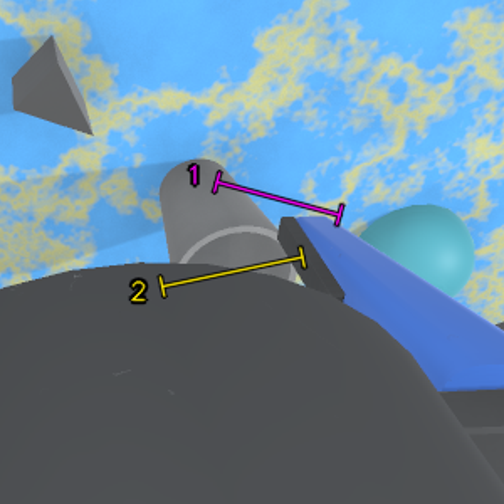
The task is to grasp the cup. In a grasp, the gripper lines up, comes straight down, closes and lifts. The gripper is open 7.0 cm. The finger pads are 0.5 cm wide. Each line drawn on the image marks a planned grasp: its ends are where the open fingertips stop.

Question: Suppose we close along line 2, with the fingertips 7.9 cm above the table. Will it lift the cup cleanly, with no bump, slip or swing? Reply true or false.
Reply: true
